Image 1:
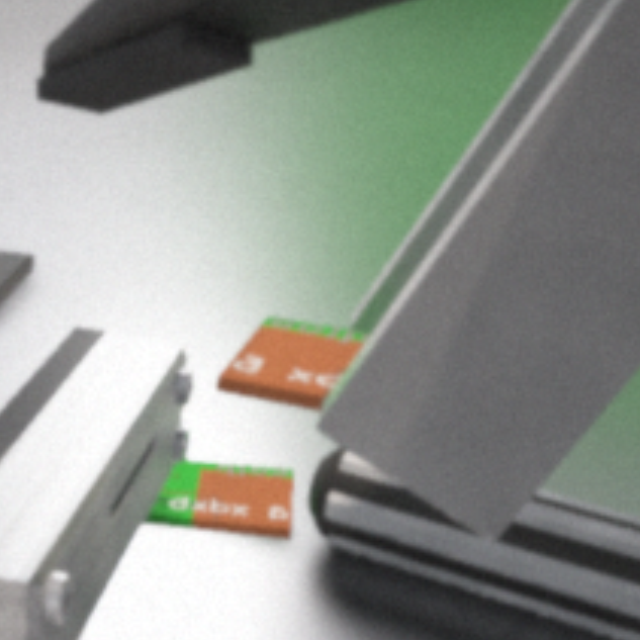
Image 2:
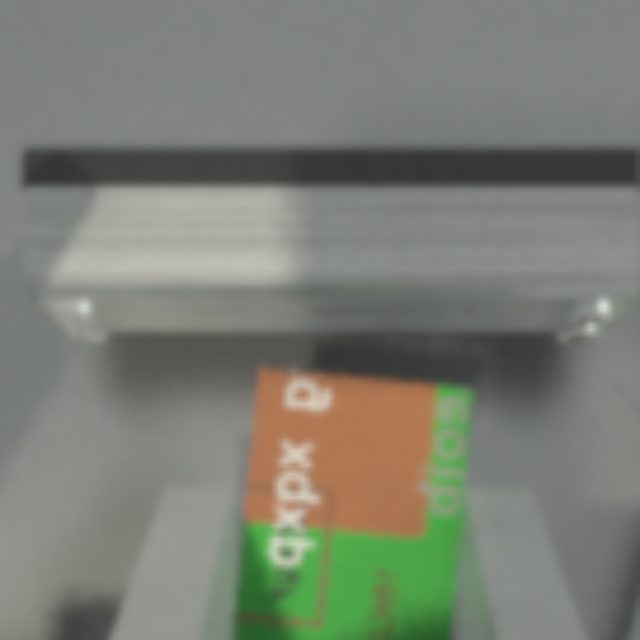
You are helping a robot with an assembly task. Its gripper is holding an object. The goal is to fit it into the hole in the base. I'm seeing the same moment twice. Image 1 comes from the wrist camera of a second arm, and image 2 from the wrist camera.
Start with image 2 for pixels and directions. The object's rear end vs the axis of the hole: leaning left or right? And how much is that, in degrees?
left, 5°

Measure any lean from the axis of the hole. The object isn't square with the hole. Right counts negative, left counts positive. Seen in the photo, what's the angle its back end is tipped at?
5°

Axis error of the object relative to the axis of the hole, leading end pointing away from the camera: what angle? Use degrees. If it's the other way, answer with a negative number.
0

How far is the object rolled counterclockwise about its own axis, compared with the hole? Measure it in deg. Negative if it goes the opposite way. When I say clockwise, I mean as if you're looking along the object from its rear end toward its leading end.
0

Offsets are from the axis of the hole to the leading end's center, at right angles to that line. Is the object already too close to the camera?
Yes

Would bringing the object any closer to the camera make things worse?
Yes

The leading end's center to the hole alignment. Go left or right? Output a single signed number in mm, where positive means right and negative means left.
0.8

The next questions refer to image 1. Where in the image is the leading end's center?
(242,351)

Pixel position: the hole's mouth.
(135,477)

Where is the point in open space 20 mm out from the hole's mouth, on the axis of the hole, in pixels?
(278,501)

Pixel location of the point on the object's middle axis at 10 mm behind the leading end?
(318,365)

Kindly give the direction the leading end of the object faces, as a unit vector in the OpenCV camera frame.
[-0.93, -0.17, 0.33]

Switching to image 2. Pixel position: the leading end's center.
(366,380)

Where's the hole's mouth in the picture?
(372,311)

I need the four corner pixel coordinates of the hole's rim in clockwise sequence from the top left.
(276,309), (468,309), (467,314), (277,314)

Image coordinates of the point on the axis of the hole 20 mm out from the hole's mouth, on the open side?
(372,465)

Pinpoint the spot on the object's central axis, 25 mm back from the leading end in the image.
(345,599)

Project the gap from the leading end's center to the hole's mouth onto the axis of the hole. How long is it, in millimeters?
13.6 mm

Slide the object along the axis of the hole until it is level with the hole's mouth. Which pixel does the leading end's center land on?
(365,264)

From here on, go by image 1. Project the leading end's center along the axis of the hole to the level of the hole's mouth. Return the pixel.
(140,337)
